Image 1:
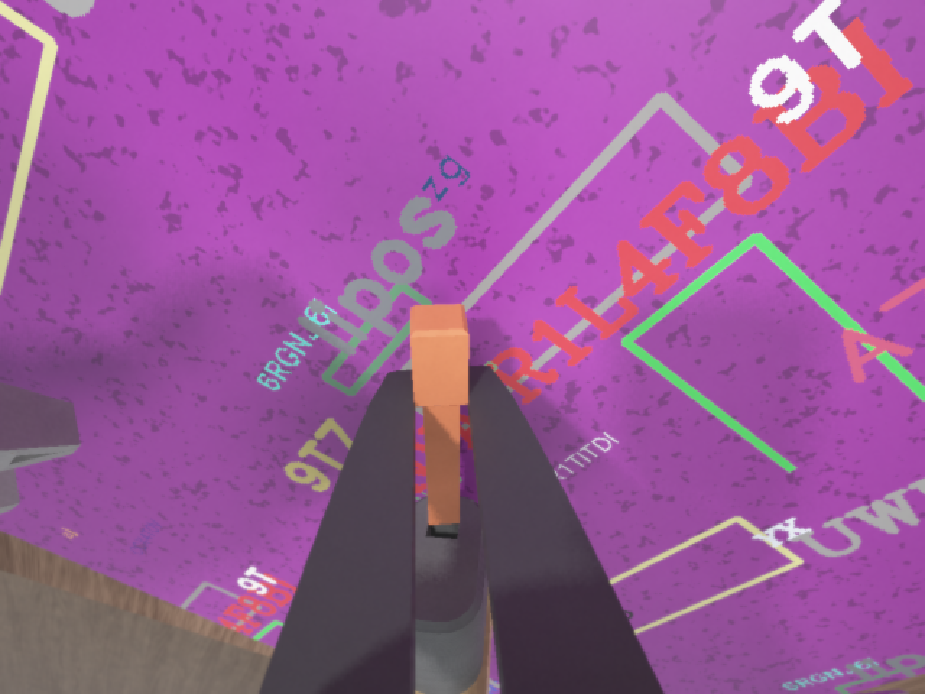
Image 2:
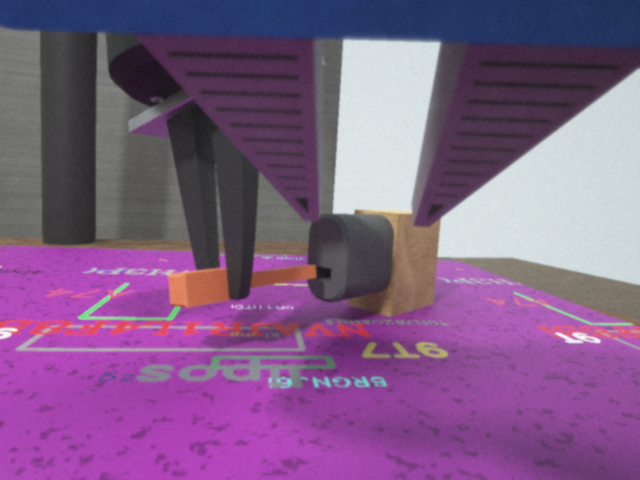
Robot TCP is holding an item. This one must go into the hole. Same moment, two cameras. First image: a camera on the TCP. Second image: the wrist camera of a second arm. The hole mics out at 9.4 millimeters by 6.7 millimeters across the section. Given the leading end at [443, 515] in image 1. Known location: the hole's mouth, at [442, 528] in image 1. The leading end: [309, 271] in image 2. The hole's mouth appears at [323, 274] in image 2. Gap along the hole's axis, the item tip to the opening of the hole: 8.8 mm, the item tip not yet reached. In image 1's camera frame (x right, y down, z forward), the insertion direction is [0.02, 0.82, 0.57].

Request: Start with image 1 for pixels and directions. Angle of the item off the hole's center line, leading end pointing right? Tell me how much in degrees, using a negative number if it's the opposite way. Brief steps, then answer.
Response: Leading end at [443, 515]
50 mm back along its center line: [440, 379]
If it were straight, that would be at [435, 381]
The difference has a component of 5.1 px right
At about 4.32 px/mm, that's 5.1 / 4.32 = 1.2 mm
Its rear end leans asin(1.2 / 50) = 1° that way, so its leading end points left
Answer: -1
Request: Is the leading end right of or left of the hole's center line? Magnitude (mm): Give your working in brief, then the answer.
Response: Leading end at [443, 515], hole at [442, 528]
Gap along the axis ≈ 8.8 mm
Pushed straight in, it lands at [445, 534]
Its miss has a component of 1.7 px right
Scale that way ≈ 3.37 px/mm
Offset = 1.7 / 3.37 = 0.5 mm
Answer: 0.5 mm right
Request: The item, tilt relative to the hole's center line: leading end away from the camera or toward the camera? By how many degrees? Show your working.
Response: If it were straight, the item would be seen about 36° from end-on
It's seen about 37° from end-on
Its rear end leans 37 - 36 = 1° away from the camera, so its leading end points toward the camera
Answer: 1° toward
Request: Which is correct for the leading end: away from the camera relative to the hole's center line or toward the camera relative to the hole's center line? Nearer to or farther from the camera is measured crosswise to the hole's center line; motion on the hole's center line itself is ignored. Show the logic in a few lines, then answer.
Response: Image 1: leading end at [443, 515], hole at [442, 528]
Image 2: leading end at [309, 271], hole at [323, 274]
Let g be the gap along the axis, d the offset away from image 1's camera, and s the offset to the right in image 1
s ≈ 0.5 mm
In image 1 it looks 3.2 mm out along the axis: 0.57 g + 0.82 d = 3.2
In image 2 it looks -2.3 mm across the axis (down is positive): 1.0 d - 0.08 s = -2.3
Solving: g = 8.9 mm, d = -2.3 mm
Answer: Toward
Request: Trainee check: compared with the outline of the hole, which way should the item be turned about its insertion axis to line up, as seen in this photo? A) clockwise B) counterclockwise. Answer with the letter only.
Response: A
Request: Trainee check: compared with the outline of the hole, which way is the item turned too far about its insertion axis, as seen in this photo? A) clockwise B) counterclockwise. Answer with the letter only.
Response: B
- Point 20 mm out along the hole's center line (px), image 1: [439, 484]
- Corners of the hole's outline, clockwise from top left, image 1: [429, 517], [459, 519], [457, 539], [425, 536]
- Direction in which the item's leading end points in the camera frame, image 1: [0.00, 0.83, 0.56]
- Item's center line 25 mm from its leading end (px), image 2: [268, 277]
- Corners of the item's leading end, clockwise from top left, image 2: [303, 265], [315, 264], [316, 277], [304, 277]
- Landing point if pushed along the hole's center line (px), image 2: [322, 269]
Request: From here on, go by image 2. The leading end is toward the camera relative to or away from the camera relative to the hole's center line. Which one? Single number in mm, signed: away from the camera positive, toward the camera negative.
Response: 0.3
